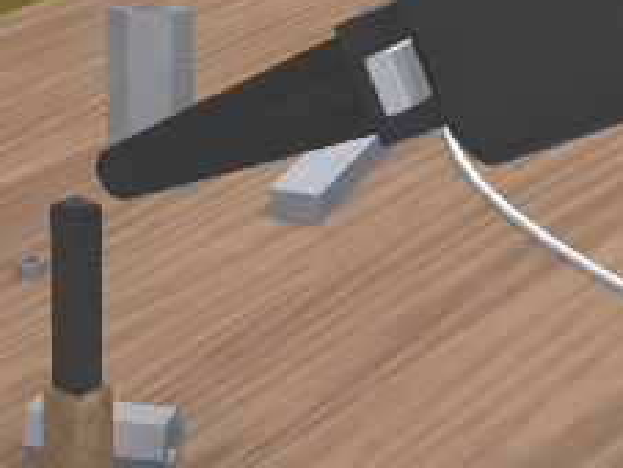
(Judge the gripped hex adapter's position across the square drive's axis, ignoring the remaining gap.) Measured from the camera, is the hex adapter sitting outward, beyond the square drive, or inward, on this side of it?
Inward
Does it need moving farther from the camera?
Yes.
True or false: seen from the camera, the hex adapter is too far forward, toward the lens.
True
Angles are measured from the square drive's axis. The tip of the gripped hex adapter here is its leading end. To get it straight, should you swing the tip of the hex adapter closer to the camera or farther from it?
farther
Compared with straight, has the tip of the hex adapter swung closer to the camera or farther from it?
closer
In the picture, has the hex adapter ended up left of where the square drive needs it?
No
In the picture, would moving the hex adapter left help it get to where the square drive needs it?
Yes
